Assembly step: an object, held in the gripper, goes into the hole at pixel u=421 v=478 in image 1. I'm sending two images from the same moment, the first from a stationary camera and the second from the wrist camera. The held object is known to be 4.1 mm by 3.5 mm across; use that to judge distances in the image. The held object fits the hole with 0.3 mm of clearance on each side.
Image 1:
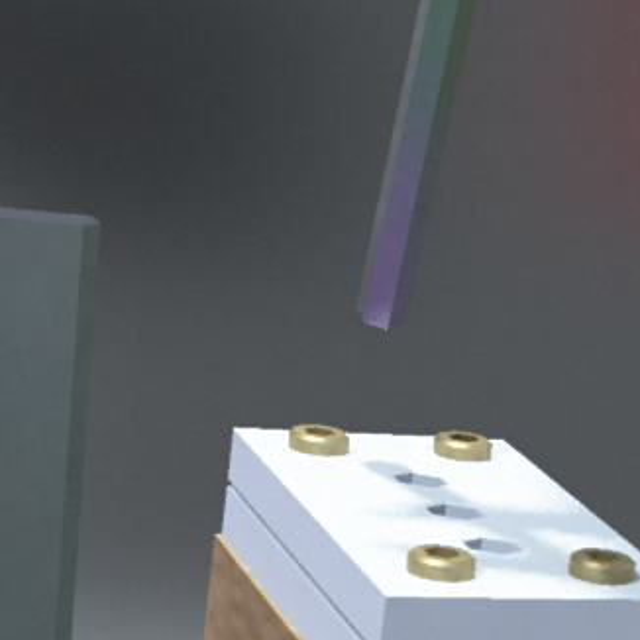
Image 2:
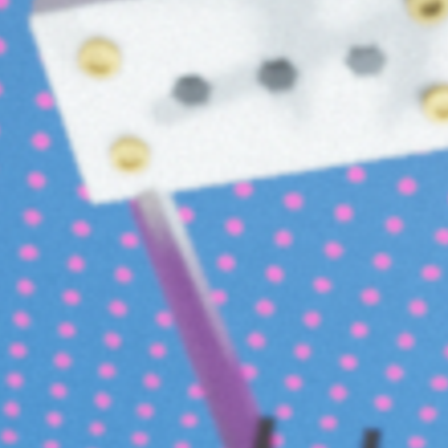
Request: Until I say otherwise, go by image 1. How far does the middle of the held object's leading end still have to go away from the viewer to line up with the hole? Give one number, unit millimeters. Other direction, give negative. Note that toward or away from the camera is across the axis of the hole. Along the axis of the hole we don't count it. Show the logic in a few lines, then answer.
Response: Image 1: tip at x=380, y=317, hole at x=421, y=478
Image 2: tip at x=148, y=199, hole at x=191, y=90
Let g be the gap along the axis, d the offset away from image 1's camera, and s the offset to the right in image 1
s ≈ -4.8 mm
In image 1 it looks 12.3 mm out along the axis: 0.97 g + 0.25 d = 12.3
In image 2 it looks -3.6 mm across the axis (right is positive): -1.0 d + 0.05 s = -3.6
Solving: g = 11.8 mm, d = 3.4 mm
Answer: -3.4
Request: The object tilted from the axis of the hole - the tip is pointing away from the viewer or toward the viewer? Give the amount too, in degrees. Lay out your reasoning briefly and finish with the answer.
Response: If it were straight, the object would be seen about 79° from end-on
It's seen about 63° from end-on
Its tail end leans 79 - 63 = 16° toward the viewer, so its tip points away from the viewer
Answer: Away, 16°
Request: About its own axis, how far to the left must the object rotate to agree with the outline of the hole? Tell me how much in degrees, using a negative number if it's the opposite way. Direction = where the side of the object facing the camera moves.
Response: +1
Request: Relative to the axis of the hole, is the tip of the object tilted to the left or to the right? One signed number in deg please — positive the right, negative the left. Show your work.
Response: Tip at x=380, y=317
20 mm back along its center line: x=429, y=89
If it were straight, that would be at x=411, y=68
The difference has a component of 21.3 px to the right
At about 13.27 px/mm, that's 21.3 / 13.27 = 1.6 mm
Its tail end leans asin(1.6 / 20) = 5° that way, so its tip points to the left
Answer: -5
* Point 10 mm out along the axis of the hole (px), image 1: x=437, y=356
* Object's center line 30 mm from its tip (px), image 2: x=230, y=400
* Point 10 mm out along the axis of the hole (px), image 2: x=188, y=152
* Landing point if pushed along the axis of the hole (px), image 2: x=153, y=125
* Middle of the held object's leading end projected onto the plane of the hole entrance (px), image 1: x=363, y=460
